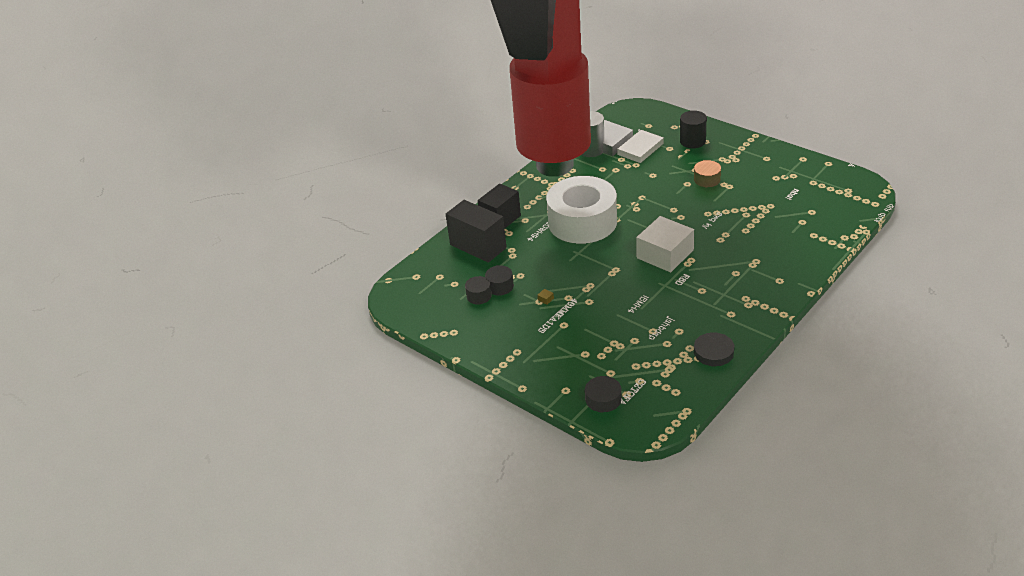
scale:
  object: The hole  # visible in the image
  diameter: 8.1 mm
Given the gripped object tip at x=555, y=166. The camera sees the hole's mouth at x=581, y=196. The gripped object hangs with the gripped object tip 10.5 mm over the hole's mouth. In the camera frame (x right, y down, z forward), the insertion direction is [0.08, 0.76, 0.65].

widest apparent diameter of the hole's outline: 38 px
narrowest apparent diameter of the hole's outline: 22 px
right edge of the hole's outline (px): x=600, y=194
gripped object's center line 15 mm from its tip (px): x=551, y=103
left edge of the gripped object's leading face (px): x=536, y=167
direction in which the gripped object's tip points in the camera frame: [0.08, 0.76, 0.65]
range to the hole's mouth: 24.0 cm
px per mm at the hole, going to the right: 4.7
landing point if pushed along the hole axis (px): x=558, y=207
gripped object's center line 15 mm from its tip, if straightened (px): x=550, y=103
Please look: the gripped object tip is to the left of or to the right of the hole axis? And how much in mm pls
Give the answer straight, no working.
5.1 mm left
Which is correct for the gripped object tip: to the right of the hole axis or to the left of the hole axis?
left
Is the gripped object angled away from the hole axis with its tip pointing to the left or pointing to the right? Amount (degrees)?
0°
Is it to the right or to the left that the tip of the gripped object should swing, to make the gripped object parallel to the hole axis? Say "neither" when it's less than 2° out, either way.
neither
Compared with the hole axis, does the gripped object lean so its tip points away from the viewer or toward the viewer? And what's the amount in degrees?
0°
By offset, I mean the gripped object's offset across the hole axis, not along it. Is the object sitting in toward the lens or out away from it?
in
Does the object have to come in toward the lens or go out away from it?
out
